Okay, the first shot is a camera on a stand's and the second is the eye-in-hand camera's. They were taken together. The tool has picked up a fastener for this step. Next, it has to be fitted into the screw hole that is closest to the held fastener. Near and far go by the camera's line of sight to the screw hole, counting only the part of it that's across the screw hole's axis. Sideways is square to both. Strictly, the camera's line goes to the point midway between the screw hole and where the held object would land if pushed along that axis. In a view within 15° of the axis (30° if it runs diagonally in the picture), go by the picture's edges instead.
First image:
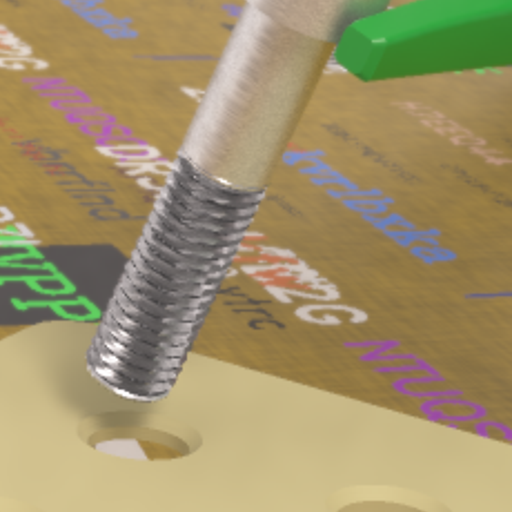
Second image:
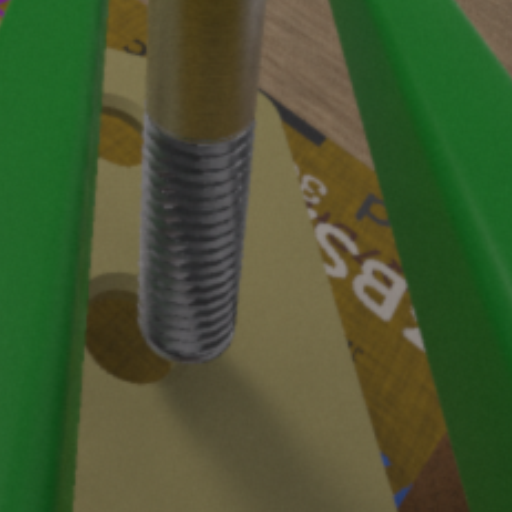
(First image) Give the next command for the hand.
Swing the fastener's rear end 16.5° left and 11.3° to the far side, pivoting on its tip. Shift the fastener 3.1 mm right and 6.2 mm to the near side. Then guide it straight in.
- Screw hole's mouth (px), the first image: (139, 435)
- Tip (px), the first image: (127, 375)
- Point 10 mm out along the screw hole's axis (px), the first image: (145, 379)
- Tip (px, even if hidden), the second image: (186, 323)
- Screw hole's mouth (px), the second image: (133, 327)
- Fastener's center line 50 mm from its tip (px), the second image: (202, 70)
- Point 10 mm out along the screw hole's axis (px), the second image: (156, 287)
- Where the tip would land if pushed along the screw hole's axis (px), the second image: (167, 354)
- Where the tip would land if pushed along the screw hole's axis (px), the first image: (122, 419)
